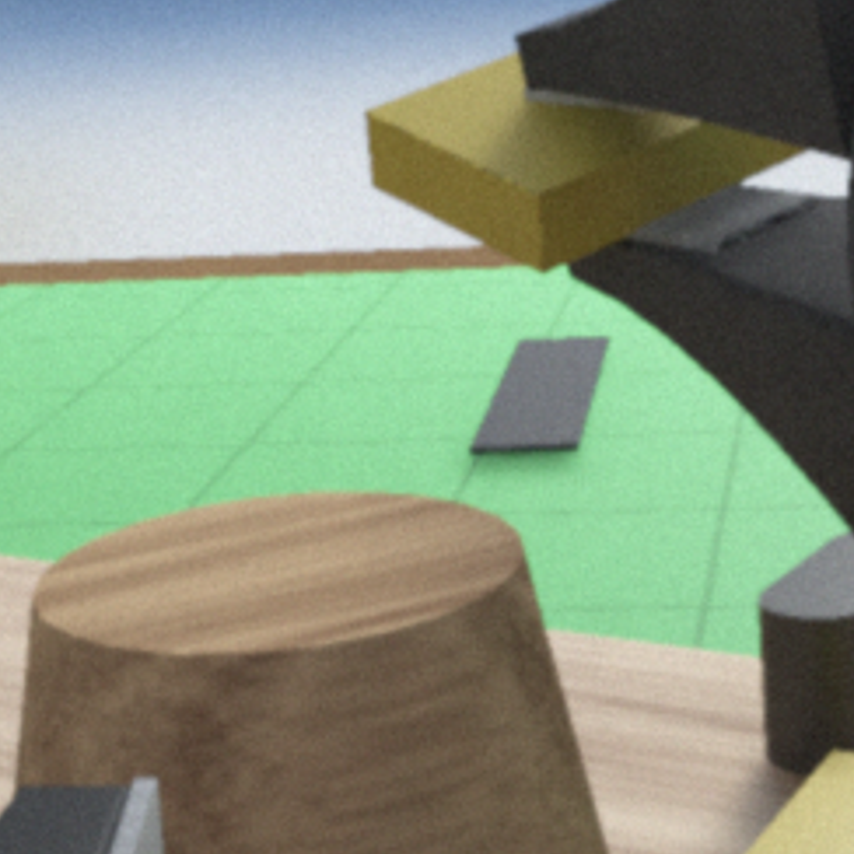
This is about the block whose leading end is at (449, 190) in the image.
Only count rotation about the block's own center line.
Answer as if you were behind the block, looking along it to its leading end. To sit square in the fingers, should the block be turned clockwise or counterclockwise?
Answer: Clockwise

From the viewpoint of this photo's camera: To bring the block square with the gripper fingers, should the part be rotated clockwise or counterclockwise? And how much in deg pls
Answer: Counterclockwise, 15 deg

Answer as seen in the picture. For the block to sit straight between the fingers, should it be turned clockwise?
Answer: No
